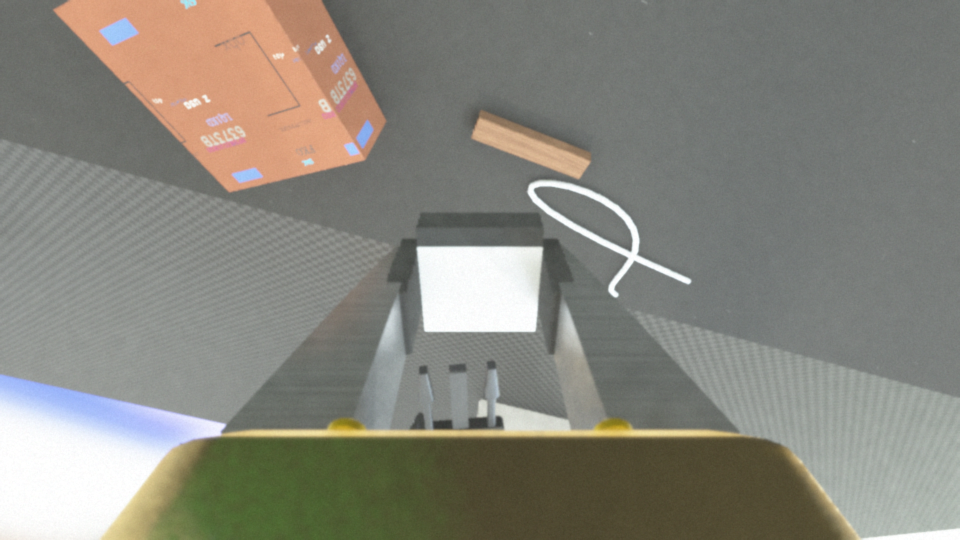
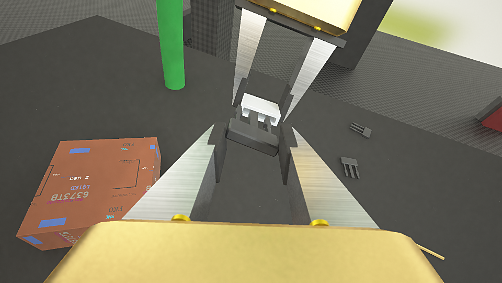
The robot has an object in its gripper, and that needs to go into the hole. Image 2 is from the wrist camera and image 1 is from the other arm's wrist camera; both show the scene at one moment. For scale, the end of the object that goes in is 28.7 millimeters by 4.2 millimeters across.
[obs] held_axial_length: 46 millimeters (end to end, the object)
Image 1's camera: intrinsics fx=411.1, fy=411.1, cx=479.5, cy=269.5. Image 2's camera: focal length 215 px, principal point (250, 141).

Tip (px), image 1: (457, 367)
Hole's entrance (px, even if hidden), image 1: (479, 321)
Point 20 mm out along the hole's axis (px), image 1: (479, 365)
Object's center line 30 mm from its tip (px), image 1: (460, 425)
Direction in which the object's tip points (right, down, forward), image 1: [-0.01, -0.85, -0.53]
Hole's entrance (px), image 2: (259, 115)
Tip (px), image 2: (253, 113)
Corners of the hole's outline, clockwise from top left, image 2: (243, 107), (276, 118), (274, 123), (241, 112)
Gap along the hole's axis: 15 mm
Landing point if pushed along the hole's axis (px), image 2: (253, 106)
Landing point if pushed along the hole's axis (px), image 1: (456, 332)

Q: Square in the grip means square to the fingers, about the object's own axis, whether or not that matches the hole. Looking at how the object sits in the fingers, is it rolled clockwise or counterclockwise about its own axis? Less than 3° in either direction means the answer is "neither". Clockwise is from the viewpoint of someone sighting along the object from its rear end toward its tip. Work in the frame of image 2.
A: Clockwise

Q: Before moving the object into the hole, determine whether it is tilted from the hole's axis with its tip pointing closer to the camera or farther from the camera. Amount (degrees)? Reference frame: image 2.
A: 0°

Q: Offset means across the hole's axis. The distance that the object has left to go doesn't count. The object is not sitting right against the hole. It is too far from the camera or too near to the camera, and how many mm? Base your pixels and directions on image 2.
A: Too near to the camera, by 8 mm.

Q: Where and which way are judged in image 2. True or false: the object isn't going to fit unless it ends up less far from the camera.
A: False

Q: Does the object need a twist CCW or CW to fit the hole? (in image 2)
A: It needs a 5° twist CCW.

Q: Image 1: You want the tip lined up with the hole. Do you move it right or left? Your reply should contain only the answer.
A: Right

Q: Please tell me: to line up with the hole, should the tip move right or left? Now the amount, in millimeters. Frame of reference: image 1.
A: Right, 8 mm
